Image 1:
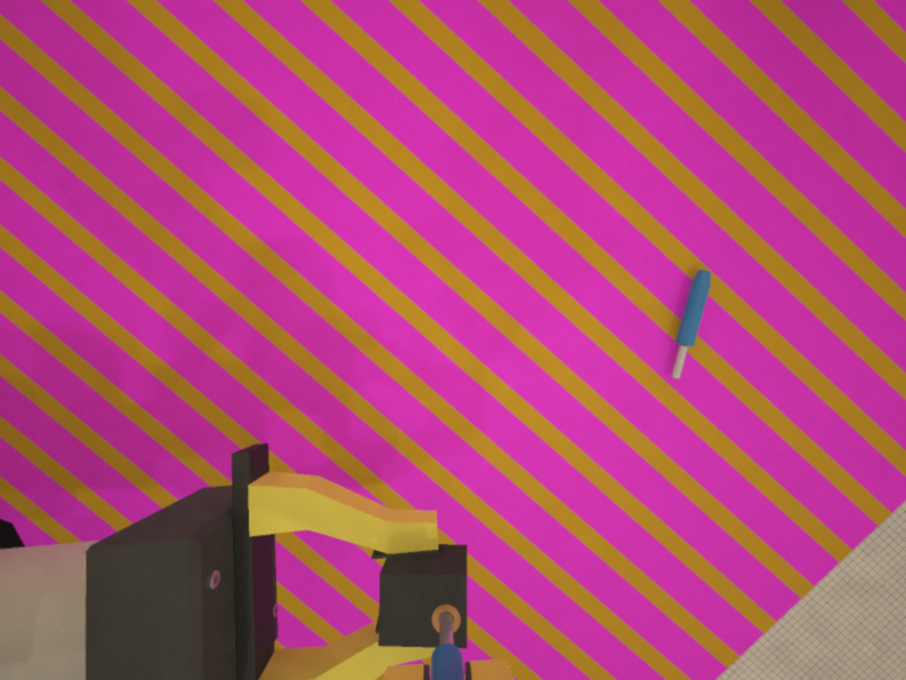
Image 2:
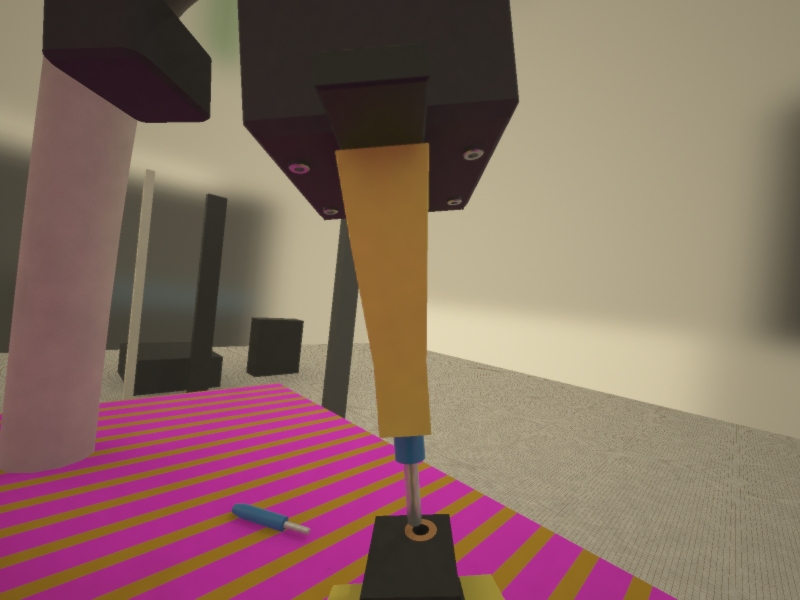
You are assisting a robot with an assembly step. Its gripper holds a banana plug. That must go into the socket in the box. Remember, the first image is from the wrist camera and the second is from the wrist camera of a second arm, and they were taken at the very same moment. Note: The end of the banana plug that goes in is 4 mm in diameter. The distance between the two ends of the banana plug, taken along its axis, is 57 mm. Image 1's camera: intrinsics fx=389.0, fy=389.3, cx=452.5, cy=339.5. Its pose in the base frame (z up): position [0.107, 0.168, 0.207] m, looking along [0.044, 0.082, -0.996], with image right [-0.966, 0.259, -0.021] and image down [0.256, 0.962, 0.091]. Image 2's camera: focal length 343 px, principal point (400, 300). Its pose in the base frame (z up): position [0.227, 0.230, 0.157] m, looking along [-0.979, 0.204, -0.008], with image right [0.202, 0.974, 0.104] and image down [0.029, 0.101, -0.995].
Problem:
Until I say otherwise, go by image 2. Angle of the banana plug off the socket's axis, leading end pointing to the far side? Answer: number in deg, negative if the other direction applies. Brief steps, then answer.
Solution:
If it were straight, the banana plug would be seen about 56° from end-on
It's seen about 60° from end-on
Its rear end leans 60 - 56 = 4° to the far side, so its leading end points to the near side
Answer: -4
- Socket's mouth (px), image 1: (446, 619)
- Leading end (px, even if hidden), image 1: (445, 617)
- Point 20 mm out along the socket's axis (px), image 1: (442, 667)
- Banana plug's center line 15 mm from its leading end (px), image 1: (446, 652)
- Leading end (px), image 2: (414, 524)
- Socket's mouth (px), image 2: (420, 529)
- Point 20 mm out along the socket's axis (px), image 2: (416, 458)
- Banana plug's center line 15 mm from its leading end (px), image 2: (410, 468)
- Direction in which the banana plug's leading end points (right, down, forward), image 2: [0.07, 1.00, -0.06]
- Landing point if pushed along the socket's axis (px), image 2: (415, 530)
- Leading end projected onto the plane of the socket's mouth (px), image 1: (445, 614)
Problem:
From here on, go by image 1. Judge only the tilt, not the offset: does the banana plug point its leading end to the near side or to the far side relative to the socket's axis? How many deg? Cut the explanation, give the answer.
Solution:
Far side, 1°
